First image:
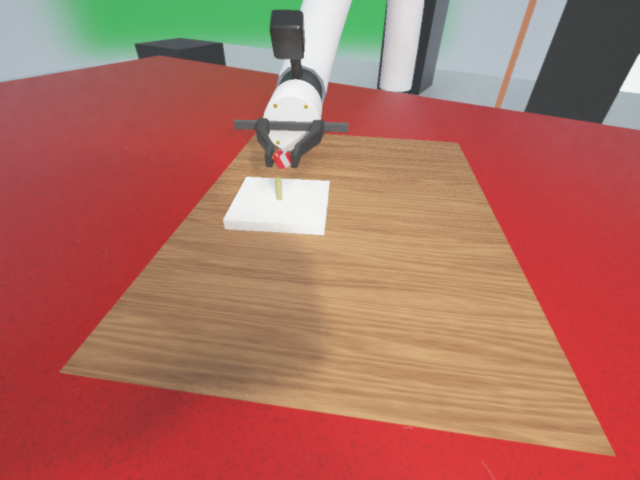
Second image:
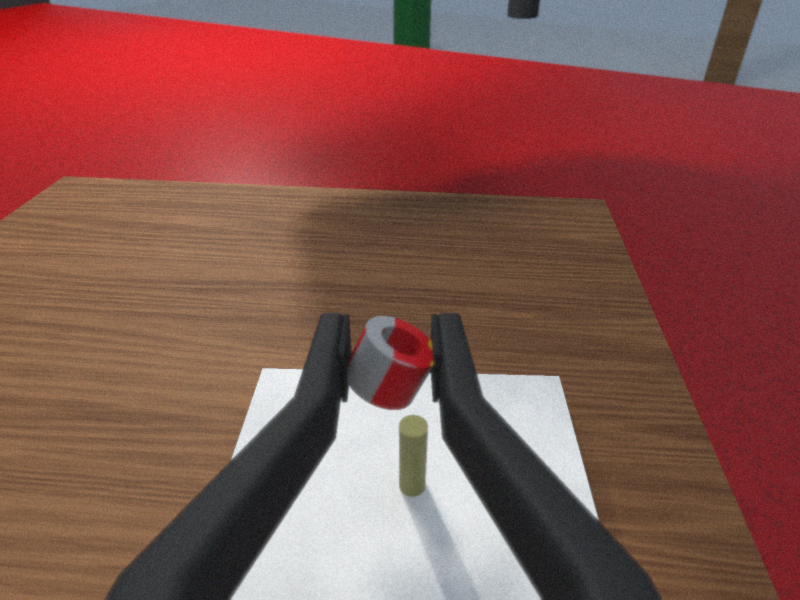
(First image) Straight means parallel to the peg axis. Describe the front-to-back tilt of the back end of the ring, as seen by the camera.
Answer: Leaning toward the camera
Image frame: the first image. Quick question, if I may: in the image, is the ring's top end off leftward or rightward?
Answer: It is off 25° leftward.
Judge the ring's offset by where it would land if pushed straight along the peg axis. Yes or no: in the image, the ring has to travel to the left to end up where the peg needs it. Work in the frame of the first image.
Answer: Yes
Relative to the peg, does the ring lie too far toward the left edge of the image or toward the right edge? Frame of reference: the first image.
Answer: It lies too far toward the right edge.
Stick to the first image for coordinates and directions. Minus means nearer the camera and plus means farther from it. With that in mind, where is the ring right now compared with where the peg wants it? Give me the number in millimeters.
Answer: +1 mm
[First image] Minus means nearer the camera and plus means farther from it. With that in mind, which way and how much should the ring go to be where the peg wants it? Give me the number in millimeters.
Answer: -1 mm
